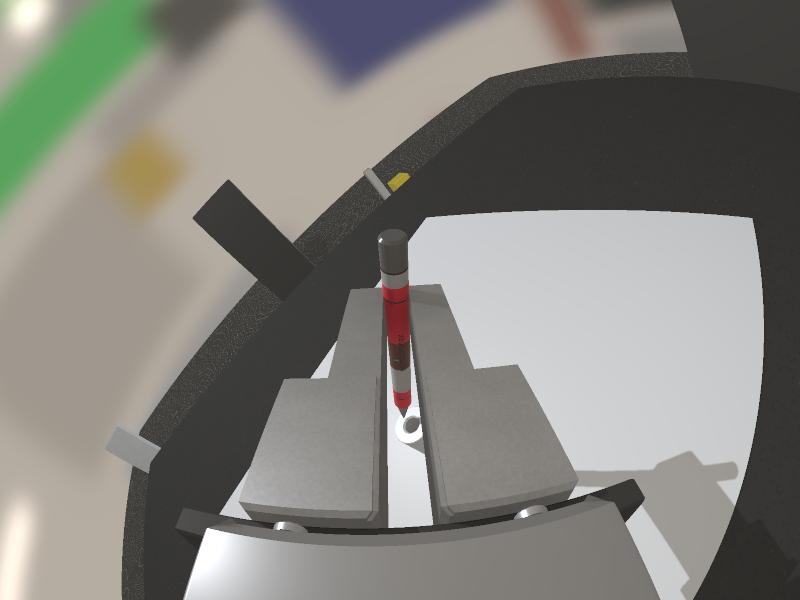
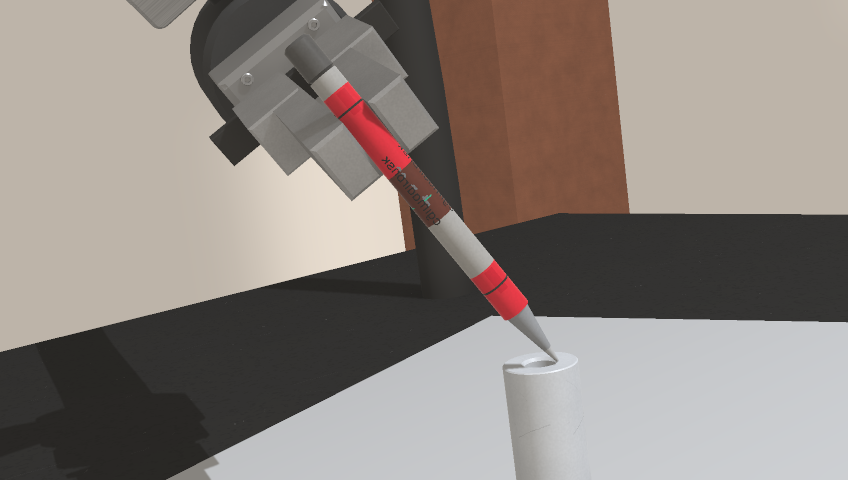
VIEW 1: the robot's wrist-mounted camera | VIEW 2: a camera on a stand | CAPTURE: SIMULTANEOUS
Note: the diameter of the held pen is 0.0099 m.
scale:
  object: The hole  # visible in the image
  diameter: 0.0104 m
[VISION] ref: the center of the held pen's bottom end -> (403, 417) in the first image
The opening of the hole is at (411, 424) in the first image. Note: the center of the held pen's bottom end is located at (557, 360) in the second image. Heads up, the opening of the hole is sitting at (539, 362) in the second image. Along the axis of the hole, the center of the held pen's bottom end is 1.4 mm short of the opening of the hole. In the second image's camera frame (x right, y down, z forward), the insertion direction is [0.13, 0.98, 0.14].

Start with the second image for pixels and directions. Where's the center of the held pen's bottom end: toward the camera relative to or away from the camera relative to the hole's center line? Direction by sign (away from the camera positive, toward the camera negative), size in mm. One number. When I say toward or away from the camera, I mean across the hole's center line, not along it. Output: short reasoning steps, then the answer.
The second image: leading end at (557, 360), hole at (539, 362)
The first image: leading end at (403, 417), hole at (411, 424)
Let g be the gap along the axis, d the offset away from the second image's camera, and s the offset to the right in the second image
s ≈ 5.7 mm
In the second image it looks 0.0 mm out along the axis: 0.96 g + 0.27 d = 0.0
In the first image it looks -1.3 mm across the axis (down is positive): 0.87 d + 0.5 s = -1.3
Solving: g = 1.3 mm, d = -4.8 mm
Answer: -4.8
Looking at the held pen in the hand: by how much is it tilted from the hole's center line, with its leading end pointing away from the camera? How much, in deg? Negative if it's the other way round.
6
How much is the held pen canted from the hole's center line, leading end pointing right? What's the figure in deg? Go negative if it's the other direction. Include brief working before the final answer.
Leading end at (557, 360)
50 mm back along its center line: (461, 244)
If it were straight, that would be at (539, 209)
The difference has a component of 81.4 px left
At about 3.14 px/mm, that's 81.4 / 3.14 = 25.9 mm
Its rear end leans asin(25.9 / 50) = 31° that way, so its leading end points right
Answer: 31
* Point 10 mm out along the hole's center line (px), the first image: (402, 418)
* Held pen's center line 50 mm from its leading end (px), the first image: (401, 374)
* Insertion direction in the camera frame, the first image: [0.56, 0.61, 0.56]
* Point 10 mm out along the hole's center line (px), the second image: (536, 333)
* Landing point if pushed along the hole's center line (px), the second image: (557, 364)
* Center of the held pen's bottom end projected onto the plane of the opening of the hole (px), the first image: (405, 418)
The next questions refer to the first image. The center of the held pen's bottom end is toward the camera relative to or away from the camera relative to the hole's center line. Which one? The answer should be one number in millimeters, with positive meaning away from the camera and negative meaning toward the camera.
7.3
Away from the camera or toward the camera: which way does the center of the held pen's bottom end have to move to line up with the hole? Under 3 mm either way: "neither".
Toward
